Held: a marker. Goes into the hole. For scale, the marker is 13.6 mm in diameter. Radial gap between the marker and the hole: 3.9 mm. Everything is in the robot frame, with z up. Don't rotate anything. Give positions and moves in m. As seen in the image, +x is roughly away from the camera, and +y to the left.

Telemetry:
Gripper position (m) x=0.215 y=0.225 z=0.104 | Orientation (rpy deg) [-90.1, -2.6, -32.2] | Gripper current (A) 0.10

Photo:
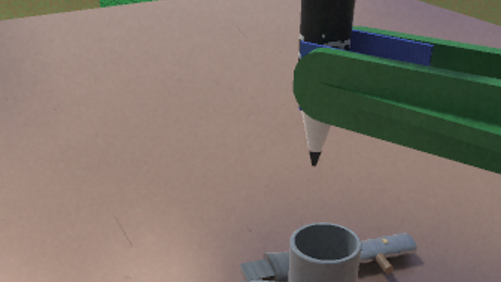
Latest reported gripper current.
0.10 A
